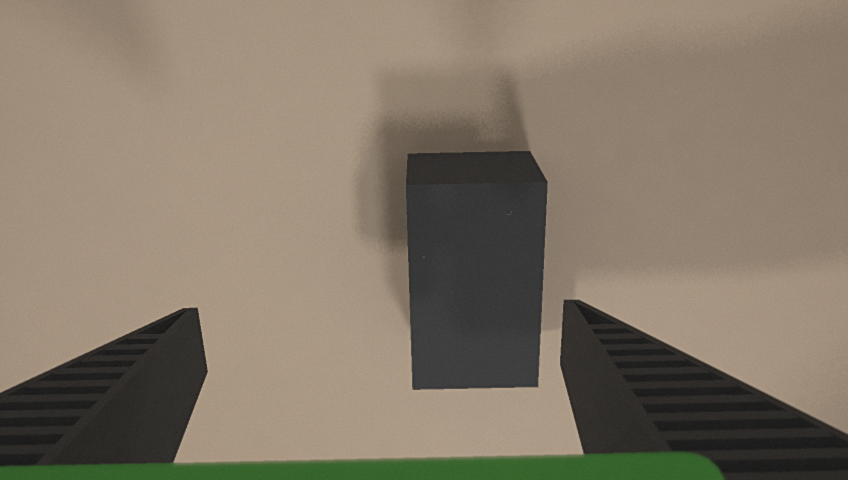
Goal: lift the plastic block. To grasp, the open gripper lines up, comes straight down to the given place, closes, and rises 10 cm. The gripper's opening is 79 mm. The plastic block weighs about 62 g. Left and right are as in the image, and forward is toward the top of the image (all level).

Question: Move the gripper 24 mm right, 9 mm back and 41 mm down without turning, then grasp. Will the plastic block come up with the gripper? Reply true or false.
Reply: true

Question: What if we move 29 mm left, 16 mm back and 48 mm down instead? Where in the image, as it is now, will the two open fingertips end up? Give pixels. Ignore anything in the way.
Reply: (156, 306) and (426, 300)

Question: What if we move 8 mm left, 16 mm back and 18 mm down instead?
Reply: (199, 359) and (513, 352)

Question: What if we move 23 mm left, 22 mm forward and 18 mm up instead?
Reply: (38, 287) and (466, 278)

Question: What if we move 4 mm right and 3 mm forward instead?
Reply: (217, 329) and (578, 321)

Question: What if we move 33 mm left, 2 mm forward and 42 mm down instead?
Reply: (124, 256) and (413, 250)
